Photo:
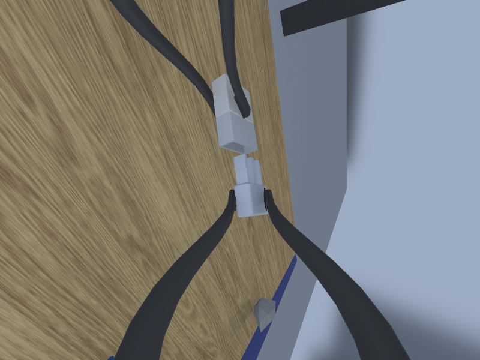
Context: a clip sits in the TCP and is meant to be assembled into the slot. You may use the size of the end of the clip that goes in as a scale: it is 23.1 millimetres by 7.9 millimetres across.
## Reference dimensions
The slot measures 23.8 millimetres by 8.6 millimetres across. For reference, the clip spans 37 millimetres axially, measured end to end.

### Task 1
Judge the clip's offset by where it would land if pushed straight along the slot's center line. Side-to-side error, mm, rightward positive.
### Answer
3.6 mm
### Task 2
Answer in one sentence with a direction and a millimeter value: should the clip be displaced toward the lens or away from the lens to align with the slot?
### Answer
It should be displaced 4.2 mm toward the lens.
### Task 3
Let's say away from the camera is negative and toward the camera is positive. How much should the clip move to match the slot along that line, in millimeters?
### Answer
+4.2 mm
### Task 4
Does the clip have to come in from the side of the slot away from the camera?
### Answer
Yes
